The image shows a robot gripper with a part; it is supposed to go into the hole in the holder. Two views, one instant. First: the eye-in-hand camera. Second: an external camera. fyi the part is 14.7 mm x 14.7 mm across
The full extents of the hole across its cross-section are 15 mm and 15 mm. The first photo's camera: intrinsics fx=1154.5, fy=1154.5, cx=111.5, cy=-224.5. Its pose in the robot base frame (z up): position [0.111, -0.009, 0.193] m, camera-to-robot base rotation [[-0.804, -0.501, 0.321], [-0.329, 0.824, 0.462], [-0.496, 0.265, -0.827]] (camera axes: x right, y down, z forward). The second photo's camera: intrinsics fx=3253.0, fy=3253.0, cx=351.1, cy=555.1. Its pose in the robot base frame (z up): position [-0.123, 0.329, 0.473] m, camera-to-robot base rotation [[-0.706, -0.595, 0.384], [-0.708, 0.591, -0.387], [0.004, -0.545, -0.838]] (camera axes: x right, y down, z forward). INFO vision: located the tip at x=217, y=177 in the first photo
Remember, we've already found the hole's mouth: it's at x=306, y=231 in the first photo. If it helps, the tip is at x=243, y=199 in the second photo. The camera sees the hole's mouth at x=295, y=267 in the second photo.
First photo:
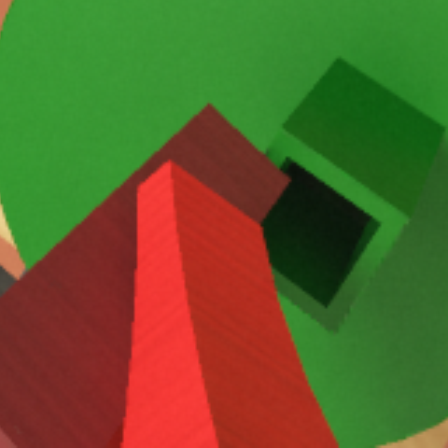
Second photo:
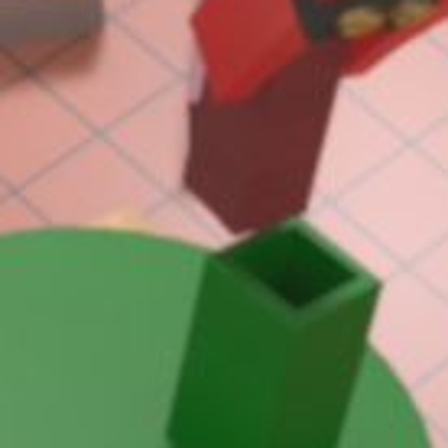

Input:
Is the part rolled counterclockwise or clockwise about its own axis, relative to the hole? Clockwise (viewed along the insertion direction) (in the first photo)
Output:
clockwise

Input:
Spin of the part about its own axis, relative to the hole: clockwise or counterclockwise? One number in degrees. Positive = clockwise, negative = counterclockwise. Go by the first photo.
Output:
+9

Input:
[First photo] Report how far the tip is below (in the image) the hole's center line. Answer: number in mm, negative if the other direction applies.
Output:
-7

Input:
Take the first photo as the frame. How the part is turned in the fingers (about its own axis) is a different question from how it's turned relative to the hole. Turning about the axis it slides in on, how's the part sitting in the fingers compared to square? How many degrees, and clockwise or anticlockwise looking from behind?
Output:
7 degrees anticlockwise
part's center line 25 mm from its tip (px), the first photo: x=155, y=249
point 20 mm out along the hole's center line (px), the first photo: x=269, y=295
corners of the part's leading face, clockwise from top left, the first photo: x=209, y=102, x=291, y=179, x=226, y=252, x=148, y=175
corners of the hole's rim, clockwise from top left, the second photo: x=230, y=257, x=295, y=224, x=360, y=276, x=296, y=311
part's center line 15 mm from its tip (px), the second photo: x=260, y=125
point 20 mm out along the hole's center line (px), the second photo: x=320, y=170
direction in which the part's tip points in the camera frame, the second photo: [-0.20, 0.69, 0.70]
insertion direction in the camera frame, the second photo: [-0.20, 0.69, 0.70]
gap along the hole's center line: 4 mm
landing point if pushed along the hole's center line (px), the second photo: x=239, y=218
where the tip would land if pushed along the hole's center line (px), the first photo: x=226, y=167
